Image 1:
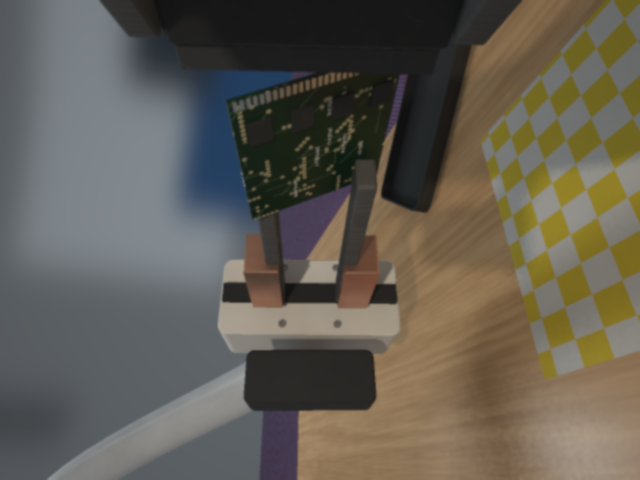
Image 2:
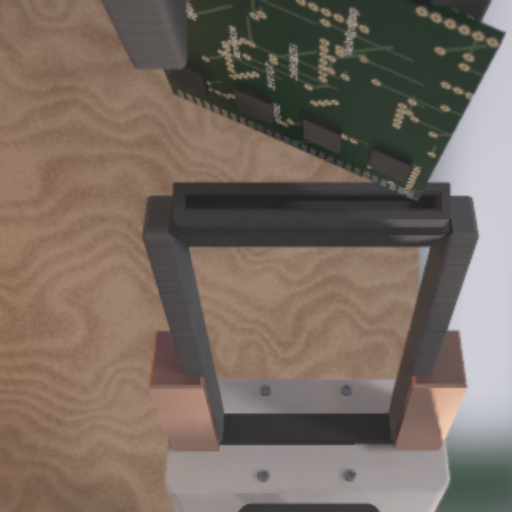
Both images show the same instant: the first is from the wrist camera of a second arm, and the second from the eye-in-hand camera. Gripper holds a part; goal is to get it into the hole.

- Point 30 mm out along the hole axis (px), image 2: (315, 154)
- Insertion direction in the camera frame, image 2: [-0.02, 0.02, 1.00]
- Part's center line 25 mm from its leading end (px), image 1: (317, 133)
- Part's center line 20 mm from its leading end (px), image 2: (295, 102)
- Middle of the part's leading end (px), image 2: (296, 144)
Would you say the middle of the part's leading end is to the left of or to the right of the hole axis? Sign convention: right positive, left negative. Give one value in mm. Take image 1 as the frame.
3.2
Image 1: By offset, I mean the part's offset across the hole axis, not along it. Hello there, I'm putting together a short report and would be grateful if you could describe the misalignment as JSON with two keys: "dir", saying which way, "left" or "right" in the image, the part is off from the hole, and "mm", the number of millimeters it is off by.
{"dir": "right", "mm": 3.2}
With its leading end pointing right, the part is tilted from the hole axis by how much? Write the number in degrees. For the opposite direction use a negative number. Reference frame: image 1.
-1
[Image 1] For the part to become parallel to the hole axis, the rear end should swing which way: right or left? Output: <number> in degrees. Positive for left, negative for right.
1
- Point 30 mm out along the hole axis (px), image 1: (306, 141)
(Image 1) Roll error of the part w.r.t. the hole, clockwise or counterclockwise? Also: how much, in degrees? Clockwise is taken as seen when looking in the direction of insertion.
Clockwise, 24°
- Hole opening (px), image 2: (312, 200)
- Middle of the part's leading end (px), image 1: (319, 73)
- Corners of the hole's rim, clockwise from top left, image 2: (184, 193), (438, 194), (439, 208), (184, 207)
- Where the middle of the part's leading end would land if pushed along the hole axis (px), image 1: (320, 38)
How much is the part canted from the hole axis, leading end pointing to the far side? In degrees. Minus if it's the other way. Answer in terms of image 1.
-1
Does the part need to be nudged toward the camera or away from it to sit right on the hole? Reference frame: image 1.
Toward it
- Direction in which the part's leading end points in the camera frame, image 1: [0.02, -0.47, -0.88]
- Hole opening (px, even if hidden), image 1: (307, 60)
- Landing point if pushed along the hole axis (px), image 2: (296, 162)
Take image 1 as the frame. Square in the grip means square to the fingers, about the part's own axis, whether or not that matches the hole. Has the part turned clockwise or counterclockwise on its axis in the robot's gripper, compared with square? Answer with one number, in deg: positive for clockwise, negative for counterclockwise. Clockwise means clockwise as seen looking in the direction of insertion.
24
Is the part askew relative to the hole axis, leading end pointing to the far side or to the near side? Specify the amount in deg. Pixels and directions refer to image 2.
Near side, 1°
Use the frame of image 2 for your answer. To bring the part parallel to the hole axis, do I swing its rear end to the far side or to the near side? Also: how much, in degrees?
Near side, 1°
